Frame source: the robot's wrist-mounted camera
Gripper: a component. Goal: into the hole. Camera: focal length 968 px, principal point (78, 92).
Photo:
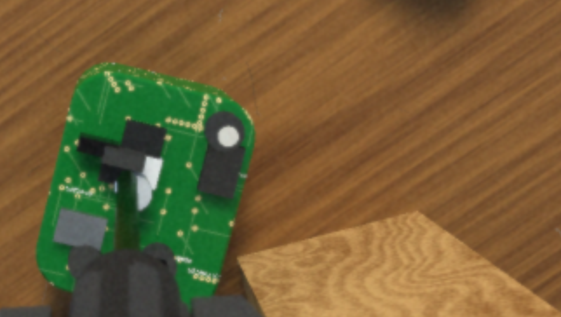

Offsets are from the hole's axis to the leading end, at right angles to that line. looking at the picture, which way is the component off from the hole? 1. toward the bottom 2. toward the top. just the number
2

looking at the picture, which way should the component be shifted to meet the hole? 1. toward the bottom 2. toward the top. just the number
1

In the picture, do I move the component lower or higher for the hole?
Move it lower in the picture.

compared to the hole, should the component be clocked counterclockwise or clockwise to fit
clockwise

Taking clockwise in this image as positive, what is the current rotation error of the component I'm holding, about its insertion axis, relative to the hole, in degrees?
-17°

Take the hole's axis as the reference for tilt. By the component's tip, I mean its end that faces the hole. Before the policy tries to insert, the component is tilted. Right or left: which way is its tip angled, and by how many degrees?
Right, 2 degrees

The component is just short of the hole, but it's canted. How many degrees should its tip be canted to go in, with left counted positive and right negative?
+2°

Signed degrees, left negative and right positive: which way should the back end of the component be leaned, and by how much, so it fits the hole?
+2°

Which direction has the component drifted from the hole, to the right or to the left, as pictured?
It has drifted to the left.

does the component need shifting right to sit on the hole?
yes

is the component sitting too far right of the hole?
no
